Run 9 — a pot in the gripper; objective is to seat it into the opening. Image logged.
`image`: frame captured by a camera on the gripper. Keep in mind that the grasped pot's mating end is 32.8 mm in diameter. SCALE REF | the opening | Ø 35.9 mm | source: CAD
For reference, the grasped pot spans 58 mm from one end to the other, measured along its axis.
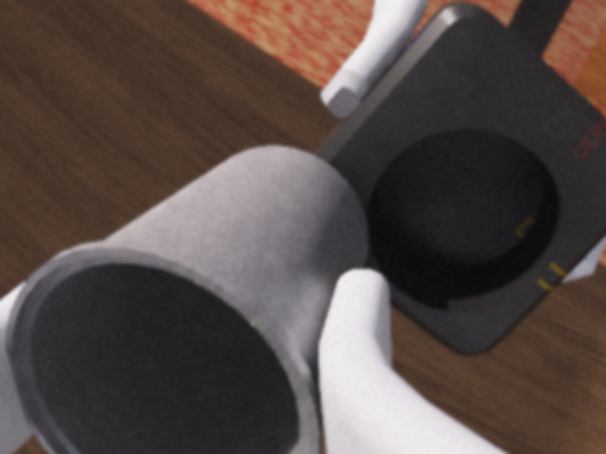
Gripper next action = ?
Swing the pot's back end 3° to the right, pivoting on its tip. Shift the pot 3.25 cm to the right and 0.94 cm toward the viewer. Then slide it straight in.
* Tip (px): (280, 232)
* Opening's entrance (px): (465, 225)
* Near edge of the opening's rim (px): (490, 131)
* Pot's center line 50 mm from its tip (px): (174, 372)
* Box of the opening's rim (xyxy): [366, 128, 562, 312]
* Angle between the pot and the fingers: 3°
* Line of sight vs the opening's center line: 20°
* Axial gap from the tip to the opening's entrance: 0.11 cm
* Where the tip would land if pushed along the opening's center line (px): (281, 230)
